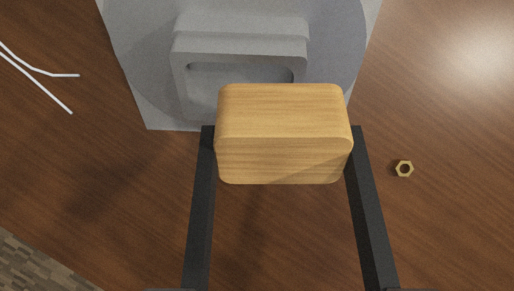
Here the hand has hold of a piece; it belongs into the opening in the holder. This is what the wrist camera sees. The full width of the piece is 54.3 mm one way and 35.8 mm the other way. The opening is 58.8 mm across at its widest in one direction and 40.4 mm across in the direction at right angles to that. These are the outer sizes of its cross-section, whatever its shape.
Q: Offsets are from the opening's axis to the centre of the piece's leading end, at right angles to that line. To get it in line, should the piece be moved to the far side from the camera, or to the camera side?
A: To the far side from the camera, 17.0 mm.
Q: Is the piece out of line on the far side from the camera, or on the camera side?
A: On the camera side, 17.0 mm.
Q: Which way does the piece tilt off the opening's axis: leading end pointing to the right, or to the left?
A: left
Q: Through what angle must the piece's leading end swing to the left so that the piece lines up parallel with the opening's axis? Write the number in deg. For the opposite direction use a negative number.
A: -2
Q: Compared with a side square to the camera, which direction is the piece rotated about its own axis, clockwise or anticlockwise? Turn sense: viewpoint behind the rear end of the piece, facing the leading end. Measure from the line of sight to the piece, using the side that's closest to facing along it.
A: clockwise
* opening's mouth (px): (239, 91)
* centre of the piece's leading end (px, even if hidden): (278, 111)
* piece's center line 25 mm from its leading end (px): (281, 155)
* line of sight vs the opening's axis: 44 deg
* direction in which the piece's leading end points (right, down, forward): [0.00, -0.80, 0.60]
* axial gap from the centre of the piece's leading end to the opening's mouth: 2.85 cm
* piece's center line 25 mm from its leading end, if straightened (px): (278, 155)
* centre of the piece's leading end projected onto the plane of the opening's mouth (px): (278, 70)
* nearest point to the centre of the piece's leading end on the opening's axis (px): (235, 131)
